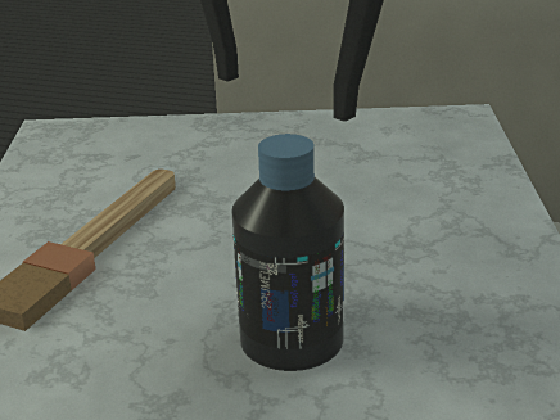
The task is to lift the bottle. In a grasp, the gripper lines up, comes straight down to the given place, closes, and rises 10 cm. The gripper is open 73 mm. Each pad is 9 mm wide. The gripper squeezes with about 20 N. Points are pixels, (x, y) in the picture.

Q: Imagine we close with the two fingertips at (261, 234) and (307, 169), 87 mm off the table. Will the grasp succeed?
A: Yes
